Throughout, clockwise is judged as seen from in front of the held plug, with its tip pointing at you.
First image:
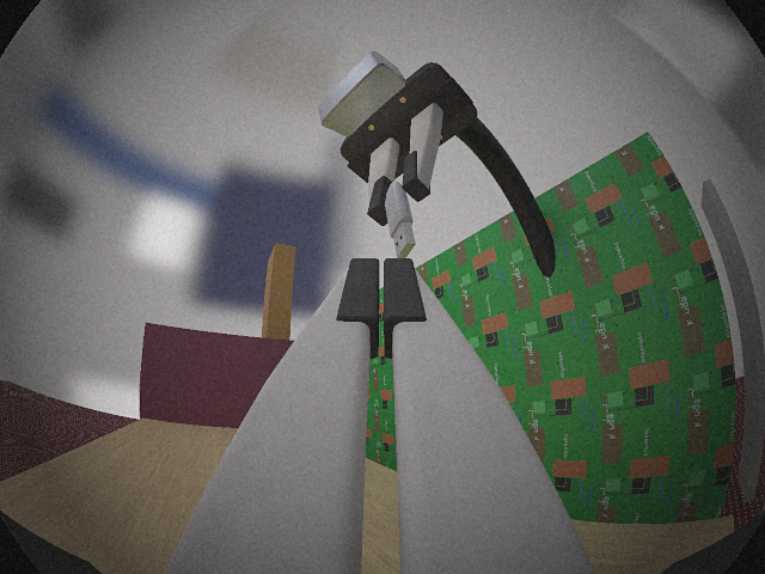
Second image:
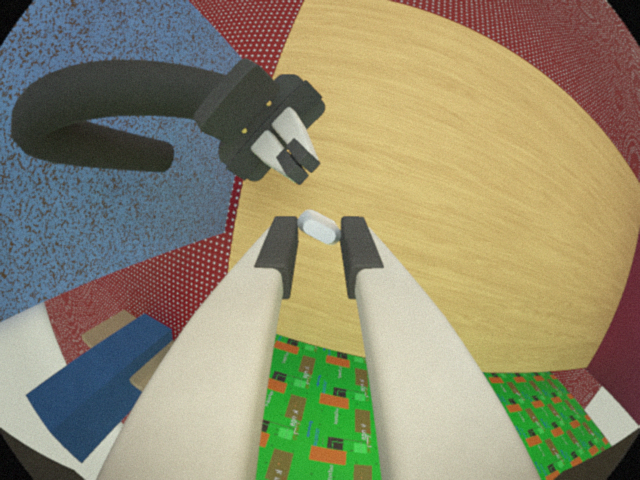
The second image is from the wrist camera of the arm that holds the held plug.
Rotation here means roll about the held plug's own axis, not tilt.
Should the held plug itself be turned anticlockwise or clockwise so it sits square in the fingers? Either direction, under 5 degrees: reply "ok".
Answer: clockwise

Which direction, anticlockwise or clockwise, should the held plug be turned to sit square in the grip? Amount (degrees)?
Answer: 27 degrees clockwise
